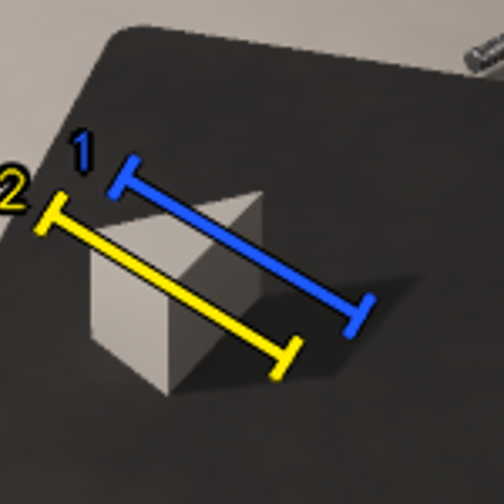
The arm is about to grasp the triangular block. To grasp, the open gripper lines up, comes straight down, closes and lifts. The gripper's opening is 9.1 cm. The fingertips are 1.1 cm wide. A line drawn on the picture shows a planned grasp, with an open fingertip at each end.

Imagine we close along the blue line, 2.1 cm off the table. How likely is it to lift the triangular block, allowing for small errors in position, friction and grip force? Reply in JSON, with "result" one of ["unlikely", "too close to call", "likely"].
{"result": "likely"}
